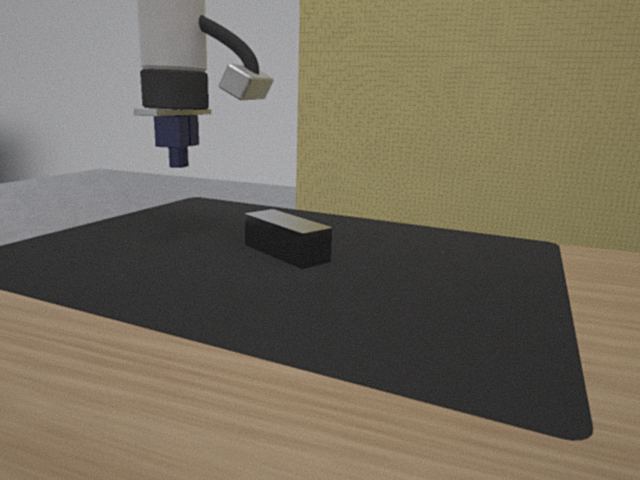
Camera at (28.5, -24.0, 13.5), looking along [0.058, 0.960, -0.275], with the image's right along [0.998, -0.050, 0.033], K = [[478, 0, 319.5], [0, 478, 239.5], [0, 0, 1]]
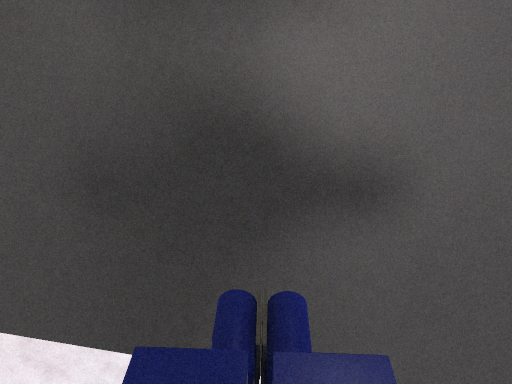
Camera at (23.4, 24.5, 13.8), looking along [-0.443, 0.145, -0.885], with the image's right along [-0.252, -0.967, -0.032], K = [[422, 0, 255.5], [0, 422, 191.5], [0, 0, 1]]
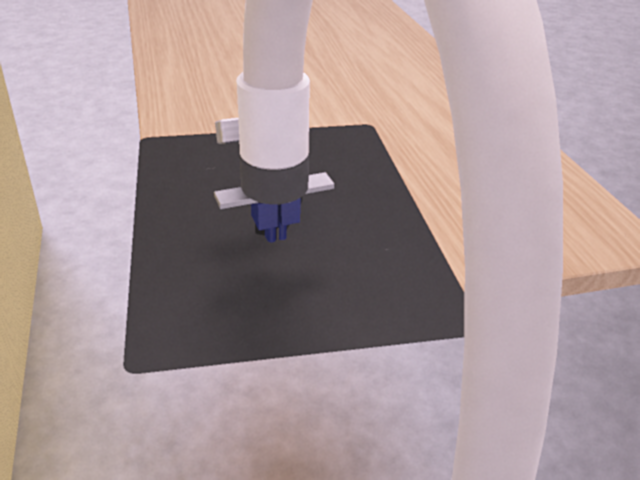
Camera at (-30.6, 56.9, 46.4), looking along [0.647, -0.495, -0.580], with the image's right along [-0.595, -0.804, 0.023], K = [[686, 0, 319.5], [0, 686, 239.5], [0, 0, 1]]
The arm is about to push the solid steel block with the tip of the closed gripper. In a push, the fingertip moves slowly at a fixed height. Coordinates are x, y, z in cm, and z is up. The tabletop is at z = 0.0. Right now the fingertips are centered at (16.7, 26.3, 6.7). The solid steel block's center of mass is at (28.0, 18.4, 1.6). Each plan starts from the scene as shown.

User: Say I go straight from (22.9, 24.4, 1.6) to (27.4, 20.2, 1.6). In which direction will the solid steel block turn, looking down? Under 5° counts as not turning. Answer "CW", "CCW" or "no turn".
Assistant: CW

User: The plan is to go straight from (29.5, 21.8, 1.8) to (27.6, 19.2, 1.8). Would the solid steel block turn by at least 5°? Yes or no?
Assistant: Yes

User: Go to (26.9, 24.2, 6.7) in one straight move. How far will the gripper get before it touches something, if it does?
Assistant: All the way

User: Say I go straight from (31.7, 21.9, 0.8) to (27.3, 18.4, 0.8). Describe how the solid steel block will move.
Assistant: It slides, and turns counterclockwise by about 35° (seen from above).

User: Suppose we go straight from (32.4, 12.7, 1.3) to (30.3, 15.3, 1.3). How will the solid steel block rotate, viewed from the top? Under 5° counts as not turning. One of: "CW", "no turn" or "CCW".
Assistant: no turn

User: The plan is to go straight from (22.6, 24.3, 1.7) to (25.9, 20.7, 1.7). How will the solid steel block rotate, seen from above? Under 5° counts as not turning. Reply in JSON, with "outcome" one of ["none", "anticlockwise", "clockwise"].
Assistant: {"outcome": "none"}

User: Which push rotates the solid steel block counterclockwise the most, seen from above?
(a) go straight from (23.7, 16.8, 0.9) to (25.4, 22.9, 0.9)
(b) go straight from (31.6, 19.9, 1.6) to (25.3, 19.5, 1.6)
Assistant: (b)
